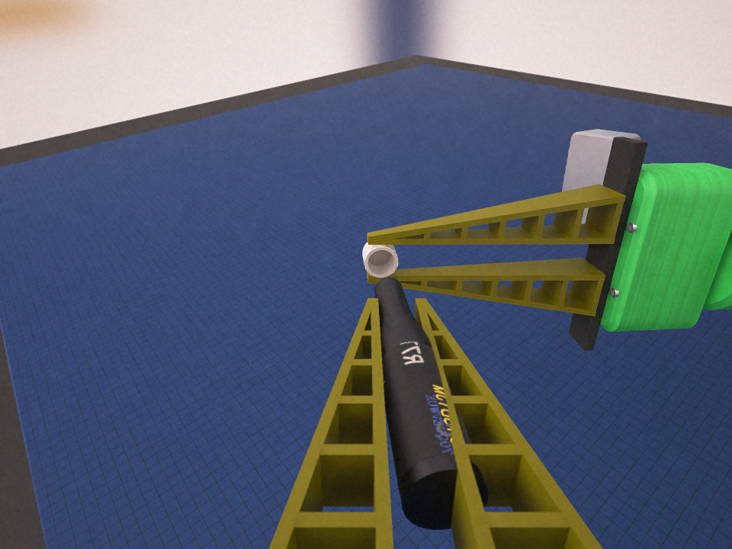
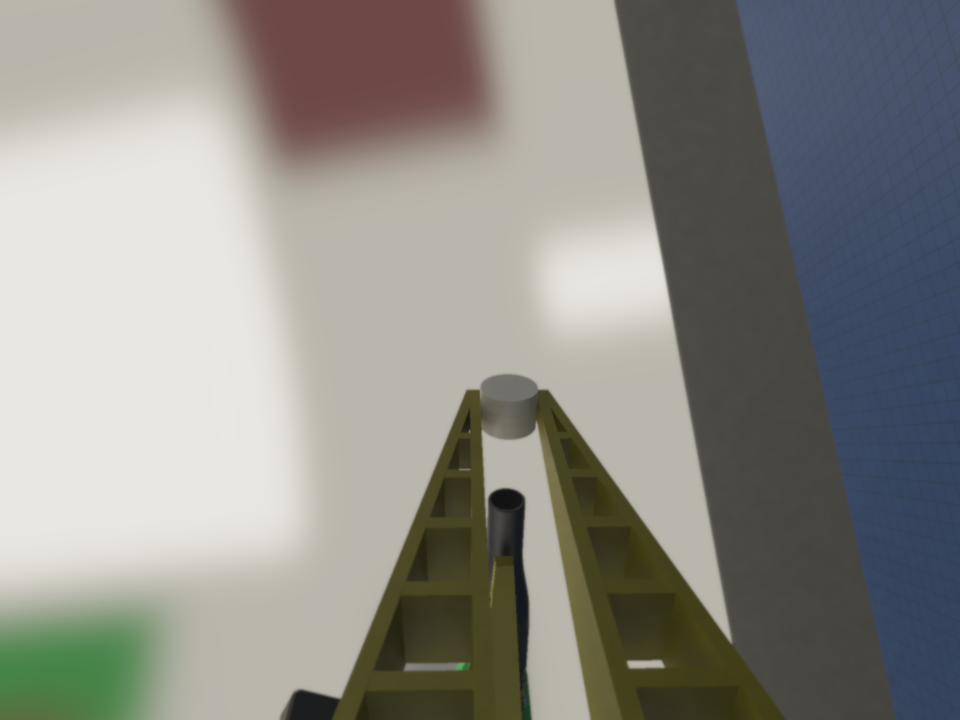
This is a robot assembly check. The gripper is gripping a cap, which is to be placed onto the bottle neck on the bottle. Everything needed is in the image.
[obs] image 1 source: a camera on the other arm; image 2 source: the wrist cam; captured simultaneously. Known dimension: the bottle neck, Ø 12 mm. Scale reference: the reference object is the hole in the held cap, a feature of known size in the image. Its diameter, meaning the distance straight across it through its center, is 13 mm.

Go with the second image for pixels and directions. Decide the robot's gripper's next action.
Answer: It's lined up and straight, so guide it straight on.
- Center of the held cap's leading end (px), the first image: (381, 262)
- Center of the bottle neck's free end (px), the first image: (388, 289)
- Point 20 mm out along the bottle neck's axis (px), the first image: (382, 269)
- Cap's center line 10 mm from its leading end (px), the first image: (379, 254)
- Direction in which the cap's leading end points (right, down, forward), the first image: [0.08, 0.43, -0.90]
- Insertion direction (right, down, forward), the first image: [0.08, 0.43, -0.90]
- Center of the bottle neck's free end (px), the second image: (506, 499)
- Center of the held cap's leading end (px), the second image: (507, 425)
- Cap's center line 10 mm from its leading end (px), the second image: (508, 395)
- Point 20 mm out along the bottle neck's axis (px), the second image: (508, 445)
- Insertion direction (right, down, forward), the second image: [-0.01, 0.90, 0.43]
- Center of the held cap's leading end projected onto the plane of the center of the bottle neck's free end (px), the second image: (505, 499)
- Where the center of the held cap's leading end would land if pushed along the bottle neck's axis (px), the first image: (388, 288)
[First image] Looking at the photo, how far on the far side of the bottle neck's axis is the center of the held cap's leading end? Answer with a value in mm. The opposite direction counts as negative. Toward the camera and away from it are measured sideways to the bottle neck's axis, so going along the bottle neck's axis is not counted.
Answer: -0.4
